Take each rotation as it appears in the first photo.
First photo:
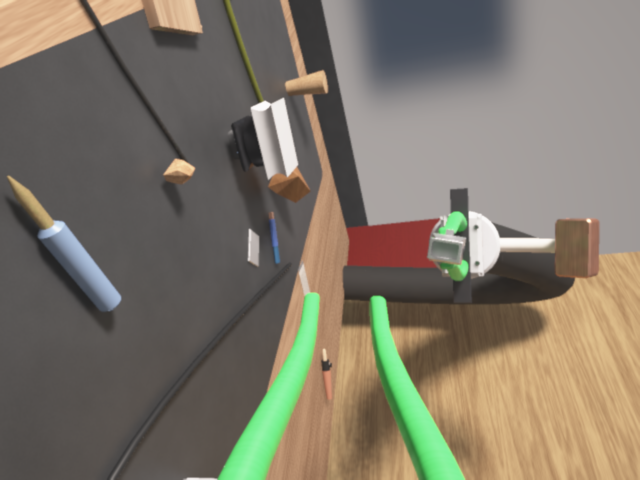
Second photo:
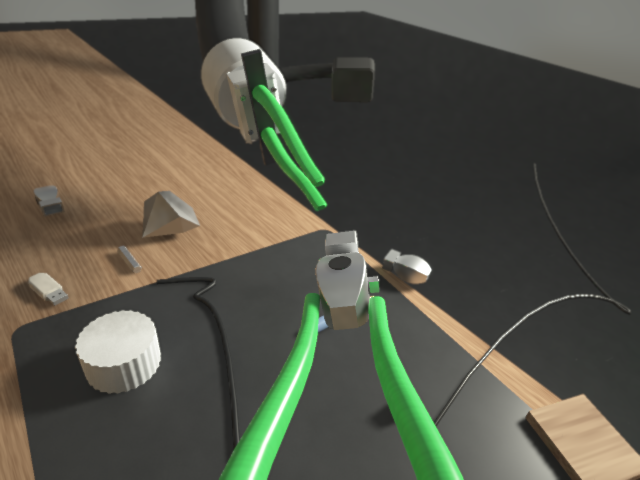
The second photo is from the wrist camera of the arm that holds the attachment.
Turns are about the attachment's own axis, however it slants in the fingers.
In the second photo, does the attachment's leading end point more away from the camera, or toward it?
Away

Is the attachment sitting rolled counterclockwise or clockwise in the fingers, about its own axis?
Clockwise
